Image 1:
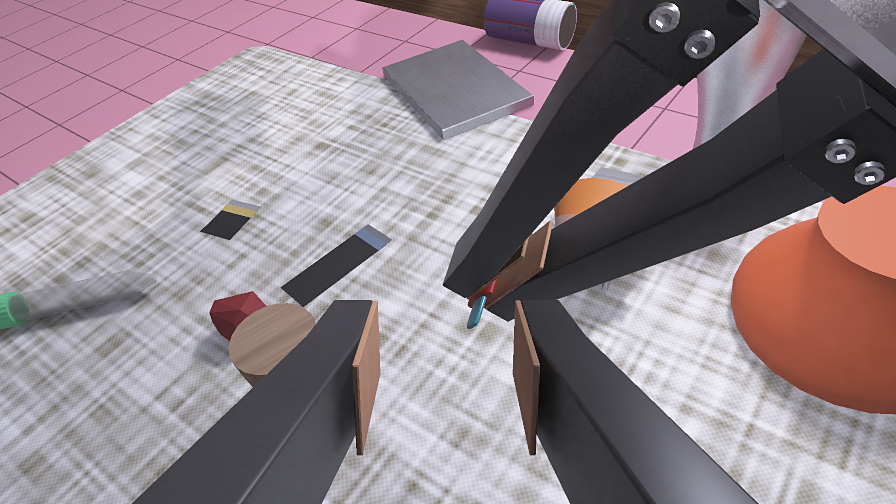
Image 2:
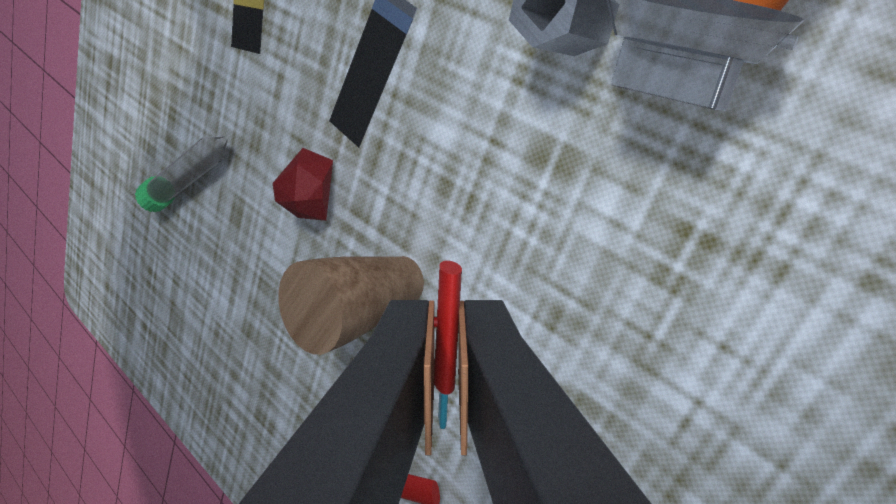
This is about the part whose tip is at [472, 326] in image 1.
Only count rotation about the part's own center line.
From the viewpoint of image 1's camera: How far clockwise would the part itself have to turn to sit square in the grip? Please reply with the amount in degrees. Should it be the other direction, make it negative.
-6
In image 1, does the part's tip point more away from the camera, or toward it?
Toward
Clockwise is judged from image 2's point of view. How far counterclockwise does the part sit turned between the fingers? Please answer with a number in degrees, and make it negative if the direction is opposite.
6
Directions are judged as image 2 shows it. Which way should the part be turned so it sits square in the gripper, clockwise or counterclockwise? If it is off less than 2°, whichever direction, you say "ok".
Clockwise
